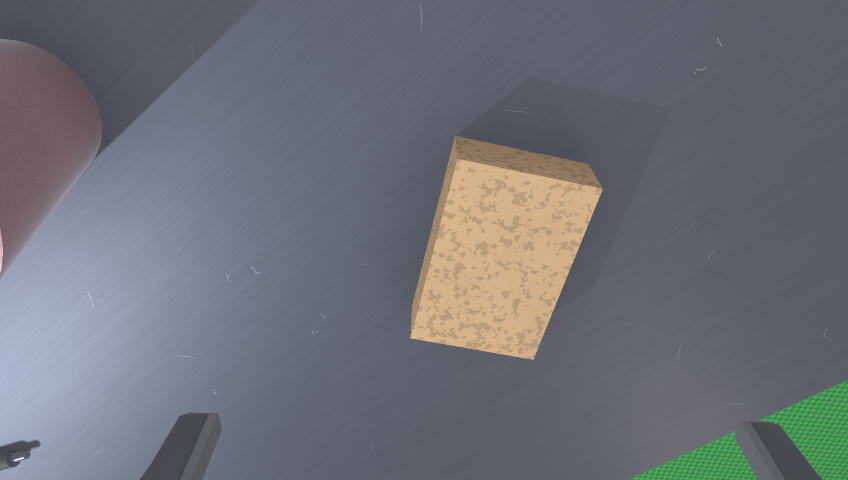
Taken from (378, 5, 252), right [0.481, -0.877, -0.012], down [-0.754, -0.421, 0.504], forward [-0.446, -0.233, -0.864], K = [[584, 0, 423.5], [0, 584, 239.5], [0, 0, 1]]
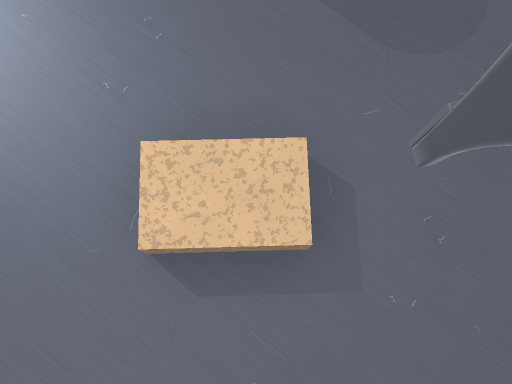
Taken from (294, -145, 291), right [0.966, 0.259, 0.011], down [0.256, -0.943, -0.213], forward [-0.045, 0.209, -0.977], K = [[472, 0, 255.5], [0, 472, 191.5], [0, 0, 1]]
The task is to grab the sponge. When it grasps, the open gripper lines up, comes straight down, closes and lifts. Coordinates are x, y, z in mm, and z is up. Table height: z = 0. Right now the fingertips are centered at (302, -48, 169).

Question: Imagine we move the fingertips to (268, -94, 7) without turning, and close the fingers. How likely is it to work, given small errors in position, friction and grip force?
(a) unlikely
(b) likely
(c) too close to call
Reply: b

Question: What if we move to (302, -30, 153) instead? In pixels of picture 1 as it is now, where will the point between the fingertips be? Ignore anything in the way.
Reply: (400, 339)

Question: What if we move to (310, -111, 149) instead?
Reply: (703, 430)

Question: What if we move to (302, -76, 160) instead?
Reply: (579, 434)

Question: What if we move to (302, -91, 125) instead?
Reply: (597, 357)

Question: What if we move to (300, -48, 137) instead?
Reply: (465, 328)

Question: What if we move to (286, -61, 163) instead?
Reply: (488, 469)
